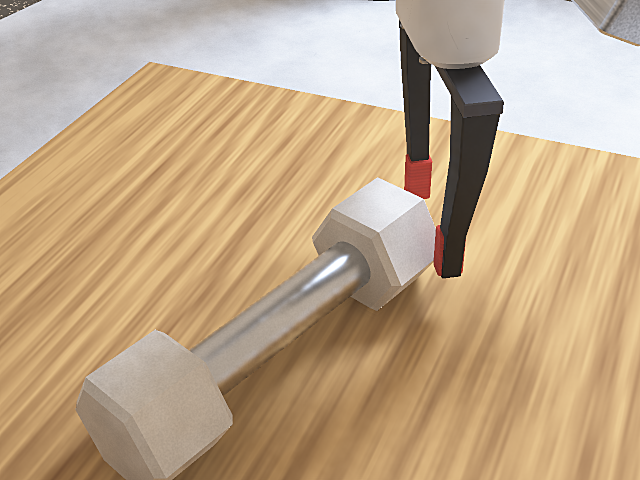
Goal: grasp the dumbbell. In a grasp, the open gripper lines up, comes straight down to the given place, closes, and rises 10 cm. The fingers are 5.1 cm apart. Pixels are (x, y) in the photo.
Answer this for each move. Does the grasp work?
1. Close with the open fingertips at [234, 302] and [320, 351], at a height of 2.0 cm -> Yes.
